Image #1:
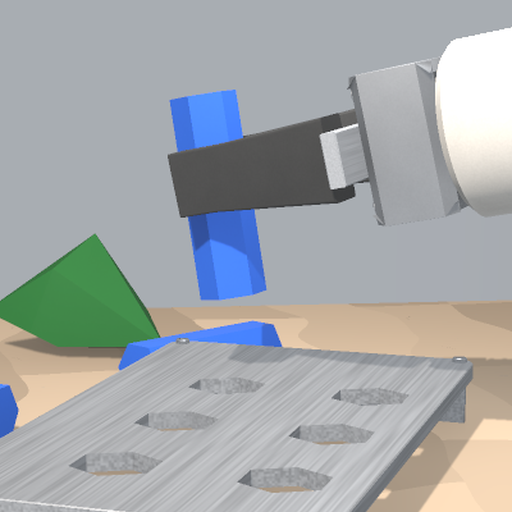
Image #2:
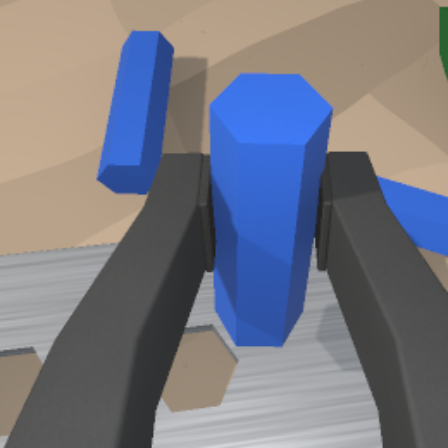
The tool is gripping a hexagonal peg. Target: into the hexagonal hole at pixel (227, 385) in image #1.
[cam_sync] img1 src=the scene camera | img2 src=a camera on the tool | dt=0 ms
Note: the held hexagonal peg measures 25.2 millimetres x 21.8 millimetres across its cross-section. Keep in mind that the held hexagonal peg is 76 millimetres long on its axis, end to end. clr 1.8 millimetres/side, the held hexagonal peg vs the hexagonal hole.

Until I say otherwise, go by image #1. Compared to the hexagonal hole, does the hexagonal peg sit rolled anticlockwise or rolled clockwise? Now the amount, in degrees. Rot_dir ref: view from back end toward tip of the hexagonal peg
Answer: Clockwise, 8 degrees
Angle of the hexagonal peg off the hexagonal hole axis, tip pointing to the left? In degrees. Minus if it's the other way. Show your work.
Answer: Tip at (233, 295)
50 mm back along its center line: (213, 164)
If it were straight, that would be at (234, 163)
The difference has a component of 20.9 px to the left
At about 2.67 px/mm, that's 20.9 / 2.67 = 7.8 mm
Its back end leans asin(7.8 / 50) = 9° that way, so its tip points to the right
Answer: -9
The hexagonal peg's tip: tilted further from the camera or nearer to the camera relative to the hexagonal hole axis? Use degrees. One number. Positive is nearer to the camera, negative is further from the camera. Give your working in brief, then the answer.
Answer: If it were straight, the hexagonal peg would be seen about 80° from end-on
It's seen about 85° from end-on
Its back end leans 85 - 80 = 5° further from the camera, so its tip points nearer to the camera
Answer: 5
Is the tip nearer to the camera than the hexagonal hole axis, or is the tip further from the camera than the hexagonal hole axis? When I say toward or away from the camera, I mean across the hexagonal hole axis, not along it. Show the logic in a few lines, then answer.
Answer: Image #1: tip at (233, 295), hexagonal hole at (227, 385)
Image #2: tip at (258, 310), hexagonal hole at (192, 366)
Let g be the gap along the axis, d the offset away from image #1's camera, and s the offset to the right in image #1
s ≈ 2.4 mm
In image #1 it looks 33.9 mm out along the axis: 0.98 g + 0.22 d = 33.9
In image #2 it looks 21.0 mm across the axis (right is positive): 0.98 d + 0.2 s = 21.0
Solving: g = 29.9 mm, d = 20.9 mm
Answer: Further
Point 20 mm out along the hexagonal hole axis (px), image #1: (227, 331)
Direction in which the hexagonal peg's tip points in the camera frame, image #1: [0.15, 0.99, 0.03]
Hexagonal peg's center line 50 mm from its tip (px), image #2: (266, 193)
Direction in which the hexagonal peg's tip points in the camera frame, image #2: [-0.03, 0.75, 0.67]
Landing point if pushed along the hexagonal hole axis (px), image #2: (256, 345)
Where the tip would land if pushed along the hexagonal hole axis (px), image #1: (233, 373)
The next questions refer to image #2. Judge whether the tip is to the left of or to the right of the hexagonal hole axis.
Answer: Right
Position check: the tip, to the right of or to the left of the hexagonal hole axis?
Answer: Right
